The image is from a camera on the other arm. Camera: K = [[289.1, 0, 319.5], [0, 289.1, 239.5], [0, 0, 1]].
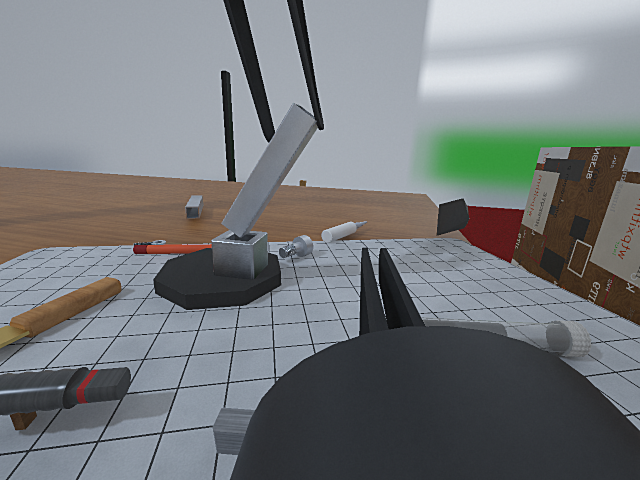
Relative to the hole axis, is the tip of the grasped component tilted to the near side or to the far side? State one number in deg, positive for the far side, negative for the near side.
19
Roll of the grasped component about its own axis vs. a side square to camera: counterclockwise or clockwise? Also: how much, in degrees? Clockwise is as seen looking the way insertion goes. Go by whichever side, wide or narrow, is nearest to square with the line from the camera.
13° clockwise
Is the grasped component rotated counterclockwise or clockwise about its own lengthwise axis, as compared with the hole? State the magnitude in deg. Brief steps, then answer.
Across its tip, its midline runs from [226, 219] to [246, 234]
Matched to the hole, that would run from [226, 219] to [246, 234]
So it's rolled about 0°
Answer: 0°
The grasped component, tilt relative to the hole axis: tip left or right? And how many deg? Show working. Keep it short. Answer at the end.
Tip at [236, 227]
50 mm back along its center line: [266, 179]
If it were straight, that would be at [232, 166]
The difference has a component of 32.0 px right
At about 1.31 px/mm, that's 32.0 / 1.31 = 24.4 mm
Its tail end leans asin(24.4 / 50) = 29° that way, so its tip points left
Answer: 29° left
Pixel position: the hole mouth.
[240, 236]
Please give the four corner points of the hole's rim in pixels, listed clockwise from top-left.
[223, 238], [234, 231], [256, 233], [247, 240]
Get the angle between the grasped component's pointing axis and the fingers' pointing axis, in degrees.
50
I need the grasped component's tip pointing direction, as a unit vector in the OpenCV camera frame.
[-0.57, 0.73, 0.38]
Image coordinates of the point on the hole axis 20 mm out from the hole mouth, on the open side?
[239, 213]
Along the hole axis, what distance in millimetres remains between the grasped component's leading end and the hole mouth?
7.6 mm
